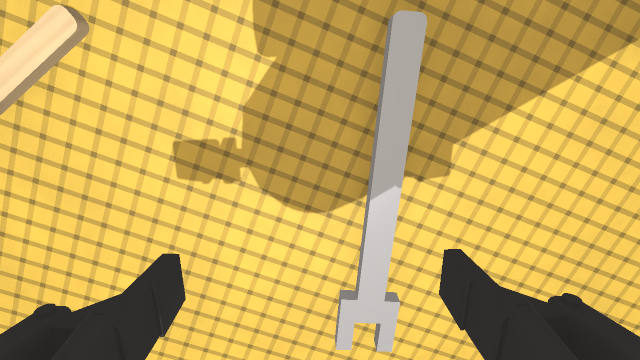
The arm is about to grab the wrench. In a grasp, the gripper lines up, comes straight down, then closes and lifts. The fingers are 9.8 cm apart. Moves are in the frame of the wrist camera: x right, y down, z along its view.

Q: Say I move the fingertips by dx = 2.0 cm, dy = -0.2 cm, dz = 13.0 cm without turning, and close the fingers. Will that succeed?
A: Yes.

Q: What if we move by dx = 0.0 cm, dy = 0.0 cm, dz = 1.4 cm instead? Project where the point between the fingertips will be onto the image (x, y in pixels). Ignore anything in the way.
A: (313, 264)

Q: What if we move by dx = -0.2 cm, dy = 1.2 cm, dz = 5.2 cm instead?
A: (311, 268)
